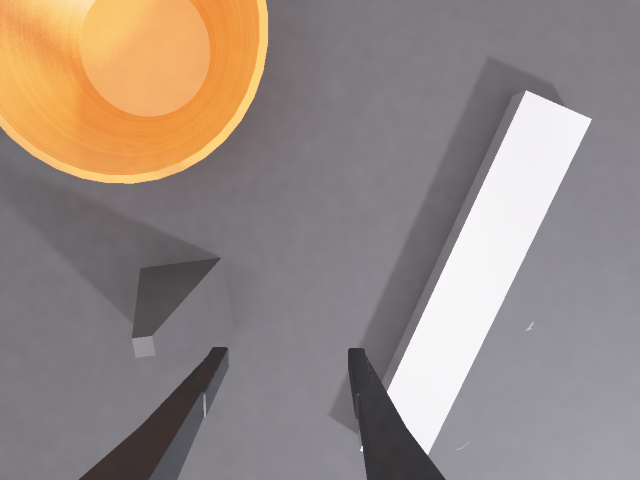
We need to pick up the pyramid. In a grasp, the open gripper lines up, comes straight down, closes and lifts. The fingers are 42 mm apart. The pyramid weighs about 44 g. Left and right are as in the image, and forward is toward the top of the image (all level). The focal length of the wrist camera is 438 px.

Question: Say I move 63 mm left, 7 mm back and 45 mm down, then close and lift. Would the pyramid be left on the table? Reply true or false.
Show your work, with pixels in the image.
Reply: Open fingertips: [111, 330] and [203, 330]
Their height above the table: 38 mm
Way in: clear.
The fingers overlap it by 23 mm from their tips.
Width at the pads: 22 mm
Once gripped, the pads press on it about 20° from head-on.
Weight: about 44 g
Center of mass: [177, 313], 2 mm horizontally from the middle of where it's gripped
The pads can hold that.
Answer: false

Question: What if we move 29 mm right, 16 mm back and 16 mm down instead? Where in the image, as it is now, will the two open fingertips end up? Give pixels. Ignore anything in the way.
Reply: [311, 377] and [417, 377]

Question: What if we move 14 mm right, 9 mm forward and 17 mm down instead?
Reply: [272, 316] and [381, 316]

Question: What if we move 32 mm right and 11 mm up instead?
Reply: [321, 372] and [449, 373]

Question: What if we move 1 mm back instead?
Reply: [228, 359] and [347, 360]

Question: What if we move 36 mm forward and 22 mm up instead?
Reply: [209, 272] and [354, 273]

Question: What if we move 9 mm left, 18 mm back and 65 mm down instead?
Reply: [237, 337] and [320, 337]

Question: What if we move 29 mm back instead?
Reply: [231, 433] and [347, 434]
